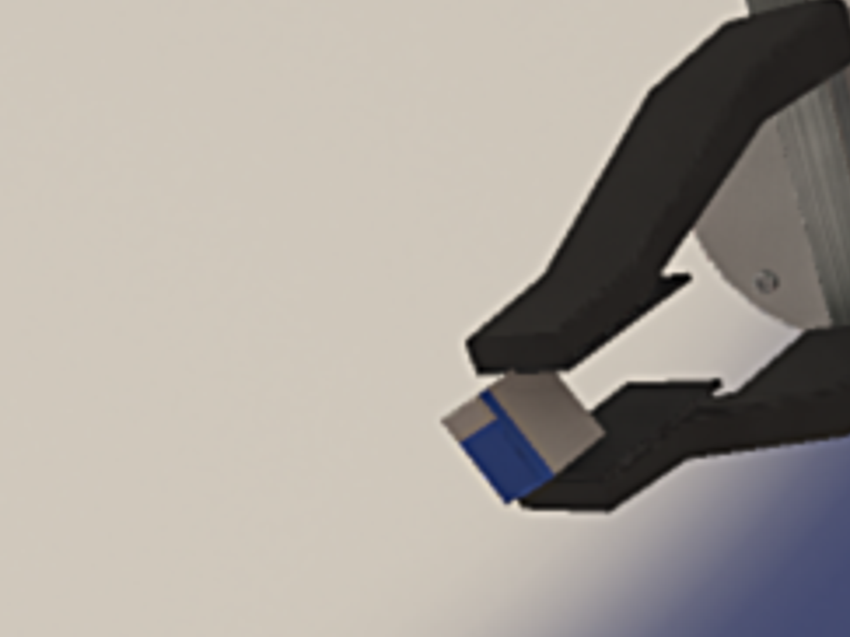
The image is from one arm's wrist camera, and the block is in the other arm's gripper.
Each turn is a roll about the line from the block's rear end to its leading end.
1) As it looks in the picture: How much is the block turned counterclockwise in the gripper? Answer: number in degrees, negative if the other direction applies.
25
